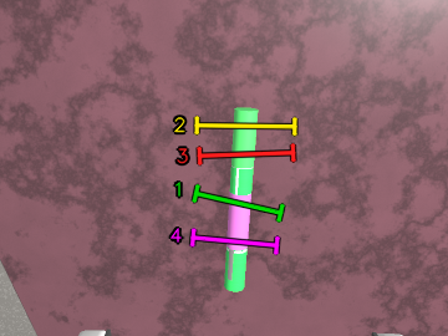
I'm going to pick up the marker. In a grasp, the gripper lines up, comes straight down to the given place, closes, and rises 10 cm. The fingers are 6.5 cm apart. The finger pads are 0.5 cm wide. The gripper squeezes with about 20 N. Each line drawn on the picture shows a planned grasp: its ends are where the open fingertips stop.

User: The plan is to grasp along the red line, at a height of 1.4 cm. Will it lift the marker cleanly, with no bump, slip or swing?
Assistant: No.
